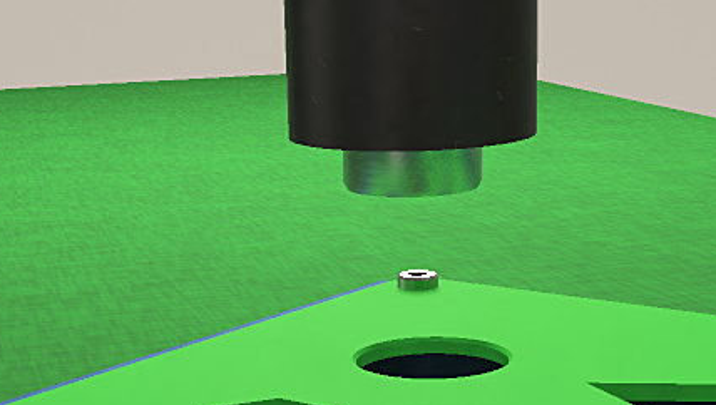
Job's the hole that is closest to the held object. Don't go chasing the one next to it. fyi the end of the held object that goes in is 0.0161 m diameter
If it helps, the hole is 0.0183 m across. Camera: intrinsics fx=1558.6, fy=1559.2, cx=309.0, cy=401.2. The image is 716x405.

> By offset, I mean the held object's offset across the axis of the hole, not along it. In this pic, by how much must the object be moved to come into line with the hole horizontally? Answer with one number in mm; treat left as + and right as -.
-2.1 mm
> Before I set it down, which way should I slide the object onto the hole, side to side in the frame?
Right
